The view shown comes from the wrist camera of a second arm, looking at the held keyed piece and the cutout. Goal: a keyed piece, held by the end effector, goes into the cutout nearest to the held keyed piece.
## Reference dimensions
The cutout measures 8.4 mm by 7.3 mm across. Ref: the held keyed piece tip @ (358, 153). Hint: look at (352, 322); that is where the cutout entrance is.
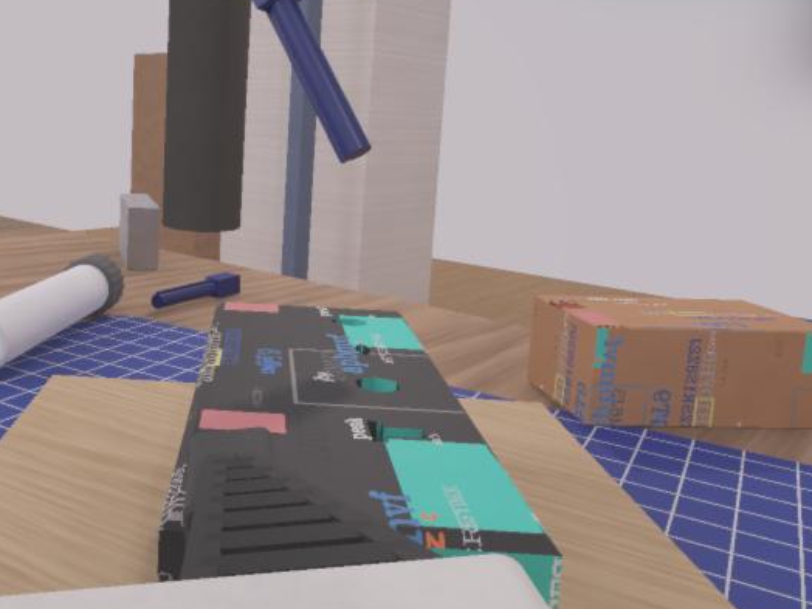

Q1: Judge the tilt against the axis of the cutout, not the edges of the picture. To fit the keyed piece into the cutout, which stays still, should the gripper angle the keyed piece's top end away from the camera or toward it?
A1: Angle the top end 20 degrees toward the camera.
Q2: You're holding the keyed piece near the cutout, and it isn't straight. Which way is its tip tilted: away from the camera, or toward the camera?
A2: toward
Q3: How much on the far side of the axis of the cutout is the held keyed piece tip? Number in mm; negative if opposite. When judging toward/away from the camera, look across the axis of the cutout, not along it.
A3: 2.5
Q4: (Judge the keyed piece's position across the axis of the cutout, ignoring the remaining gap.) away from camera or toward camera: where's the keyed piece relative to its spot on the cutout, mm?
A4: away from camera, 2.5 mm
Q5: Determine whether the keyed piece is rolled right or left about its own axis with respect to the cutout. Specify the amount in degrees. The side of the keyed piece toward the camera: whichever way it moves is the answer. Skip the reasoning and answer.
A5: Left, 28°
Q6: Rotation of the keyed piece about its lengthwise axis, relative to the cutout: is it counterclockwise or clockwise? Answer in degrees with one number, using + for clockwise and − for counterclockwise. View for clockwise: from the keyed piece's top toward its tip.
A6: 28
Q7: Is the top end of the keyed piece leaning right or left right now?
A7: Left
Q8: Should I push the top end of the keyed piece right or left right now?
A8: Right
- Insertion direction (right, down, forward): [-0.04, 0.99, 0.13]
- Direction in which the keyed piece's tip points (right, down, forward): [0.39, 0.88, -0.26]
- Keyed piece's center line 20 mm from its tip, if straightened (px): (363, 67)
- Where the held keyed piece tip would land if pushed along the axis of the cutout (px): (347, 319)
